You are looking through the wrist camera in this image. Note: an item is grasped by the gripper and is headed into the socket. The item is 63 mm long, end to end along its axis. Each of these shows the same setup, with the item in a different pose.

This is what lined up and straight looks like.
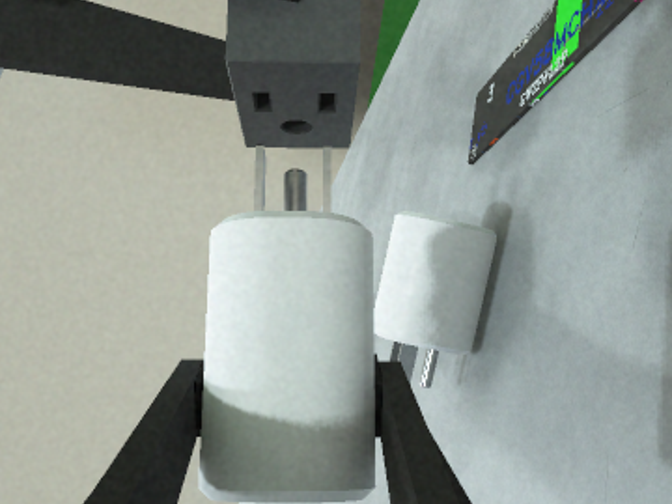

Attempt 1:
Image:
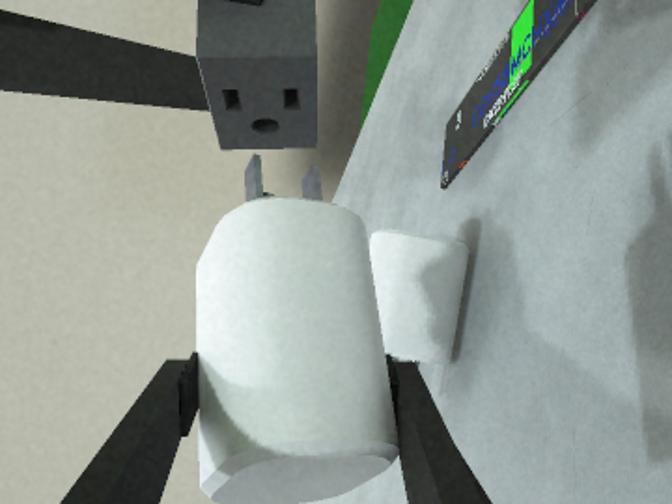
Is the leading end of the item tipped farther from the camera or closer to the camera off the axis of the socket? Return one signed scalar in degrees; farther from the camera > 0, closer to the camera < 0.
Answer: 10
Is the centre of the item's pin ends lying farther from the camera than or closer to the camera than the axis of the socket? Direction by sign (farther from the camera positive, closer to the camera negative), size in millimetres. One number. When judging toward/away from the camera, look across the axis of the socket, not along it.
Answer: 0
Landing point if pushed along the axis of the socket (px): [272, 112]
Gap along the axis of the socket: 17 mm

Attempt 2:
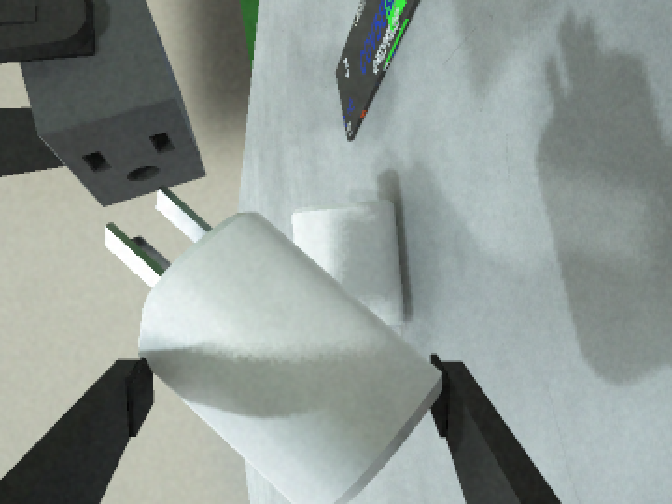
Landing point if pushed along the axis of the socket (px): [115, 169]
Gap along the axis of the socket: 13 mm

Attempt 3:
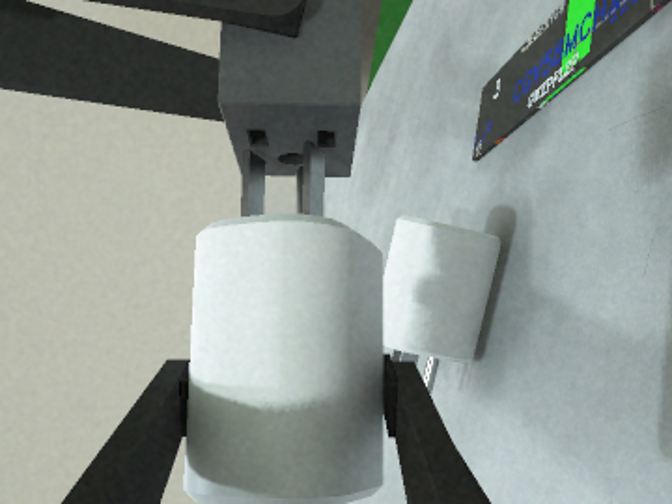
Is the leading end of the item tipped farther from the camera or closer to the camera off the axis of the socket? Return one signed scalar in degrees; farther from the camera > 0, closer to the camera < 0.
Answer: 0
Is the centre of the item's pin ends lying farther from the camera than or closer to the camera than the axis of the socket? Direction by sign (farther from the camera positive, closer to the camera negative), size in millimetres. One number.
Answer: 3
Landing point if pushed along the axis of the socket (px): [295, 154]
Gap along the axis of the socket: 1 mm

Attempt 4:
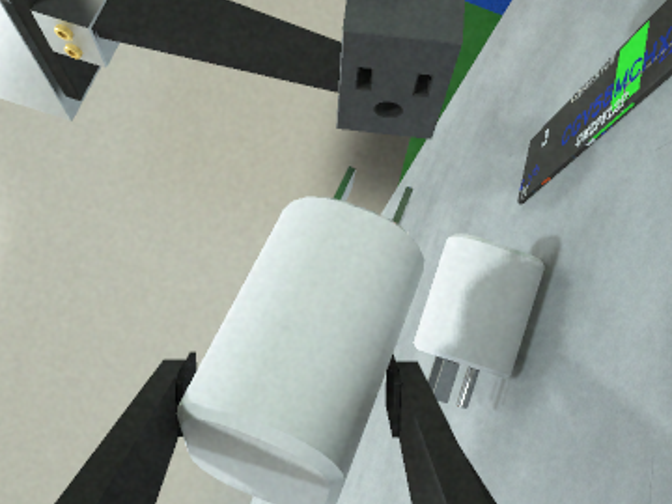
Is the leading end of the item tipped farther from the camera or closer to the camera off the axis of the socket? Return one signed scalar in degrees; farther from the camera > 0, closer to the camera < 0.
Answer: 14
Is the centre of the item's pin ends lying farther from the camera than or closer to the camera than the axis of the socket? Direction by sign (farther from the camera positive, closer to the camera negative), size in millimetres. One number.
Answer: 4
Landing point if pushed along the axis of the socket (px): [385, 106]
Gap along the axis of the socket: 24 mm

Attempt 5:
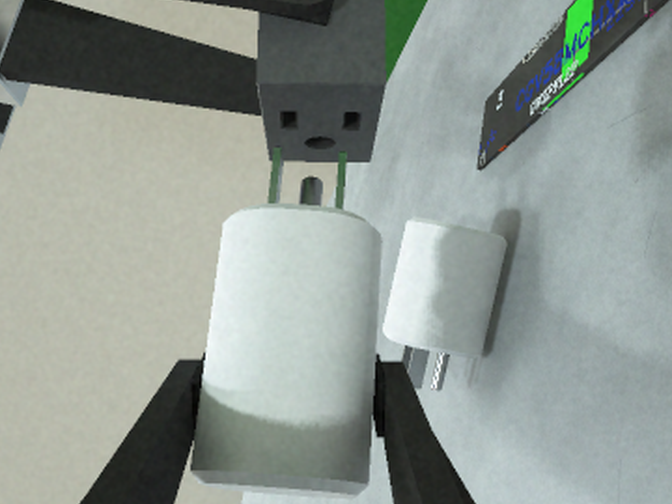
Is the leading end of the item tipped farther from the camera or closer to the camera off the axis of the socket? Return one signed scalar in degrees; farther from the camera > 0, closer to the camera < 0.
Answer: 6
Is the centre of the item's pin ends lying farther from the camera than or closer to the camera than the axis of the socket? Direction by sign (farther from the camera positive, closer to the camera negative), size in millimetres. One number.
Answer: -1
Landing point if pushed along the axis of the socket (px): [312, 129]
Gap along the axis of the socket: 9 mm

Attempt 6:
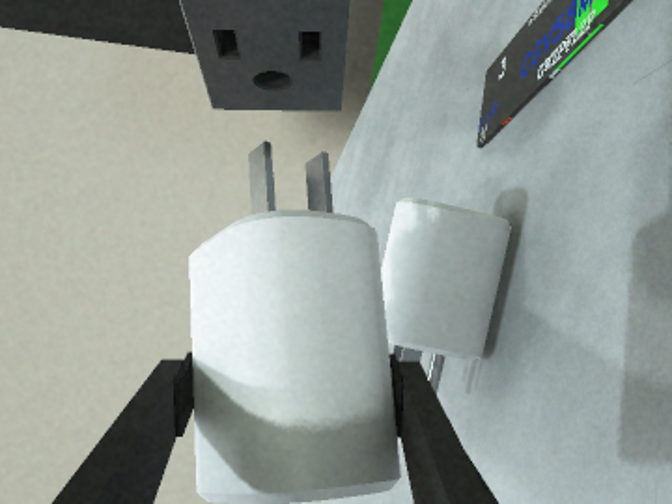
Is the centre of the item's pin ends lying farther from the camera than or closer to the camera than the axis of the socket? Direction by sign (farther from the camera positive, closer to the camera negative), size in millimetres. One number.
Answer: 30
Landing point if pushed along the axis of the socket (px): [276, 140]
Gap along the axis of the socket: 5 mm

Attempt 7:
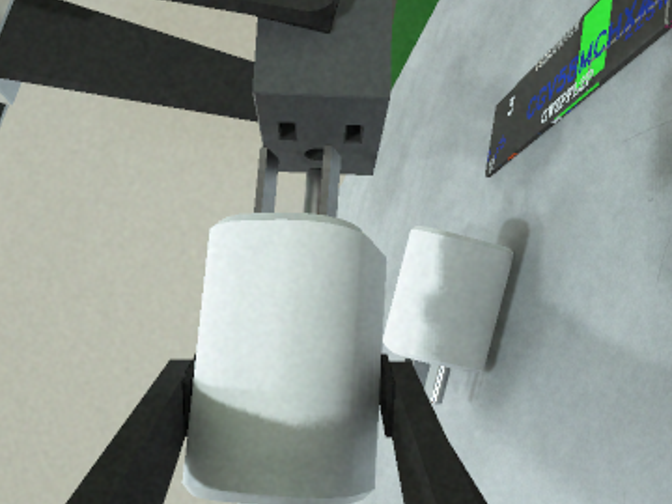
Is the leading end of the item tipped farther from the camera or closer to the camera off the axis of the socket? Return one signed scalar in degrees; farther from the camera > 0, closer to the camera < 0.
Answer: -1
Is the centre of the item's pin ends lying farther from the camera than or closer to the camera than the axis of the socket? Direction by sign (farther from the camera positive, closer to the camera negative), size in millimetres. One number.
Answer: 0
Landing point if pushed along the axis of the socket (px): [310, 143]
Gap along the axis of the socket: 4 mm
